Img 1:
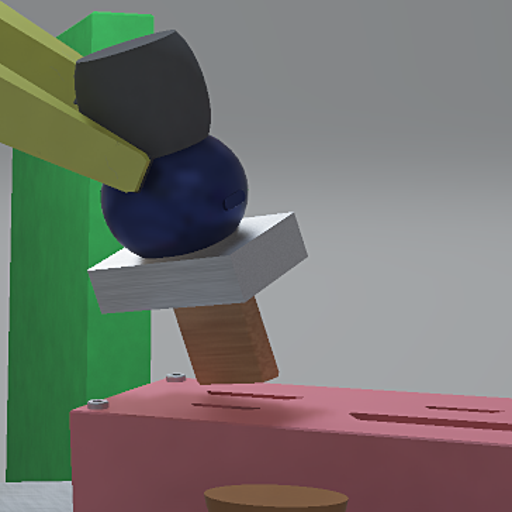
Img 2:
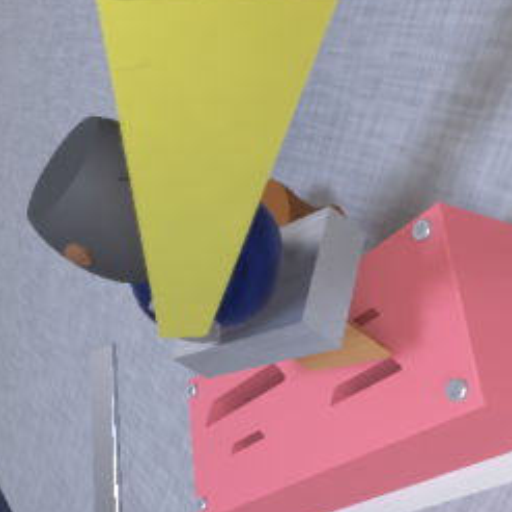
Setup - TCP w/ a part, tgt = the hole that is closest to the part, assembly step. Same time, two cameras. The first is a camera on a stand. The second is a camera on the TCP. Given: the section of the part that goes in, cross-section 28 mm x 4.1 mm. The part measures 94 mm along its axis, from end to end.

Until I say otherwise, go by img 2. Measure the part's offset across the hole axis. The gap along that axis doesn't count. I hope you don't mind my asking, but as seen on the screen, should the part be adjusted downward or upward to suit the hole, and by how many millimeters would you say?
Downward, 5.7 mm
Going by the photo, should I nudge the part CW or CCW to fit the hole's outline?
Nudge it 11° CCW.
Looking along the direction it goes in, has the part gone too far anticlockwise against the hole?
No
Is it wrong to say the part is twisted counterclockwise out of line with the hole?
Yes
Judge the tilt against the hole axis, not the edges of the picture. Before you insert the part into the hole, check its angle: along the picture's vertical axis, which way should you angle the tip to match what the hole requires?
Up
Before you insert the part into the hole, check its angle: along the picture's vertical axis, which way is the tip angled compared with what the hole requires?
Down
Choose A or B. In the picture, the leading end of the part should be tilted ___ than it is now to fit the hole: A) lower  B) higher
B
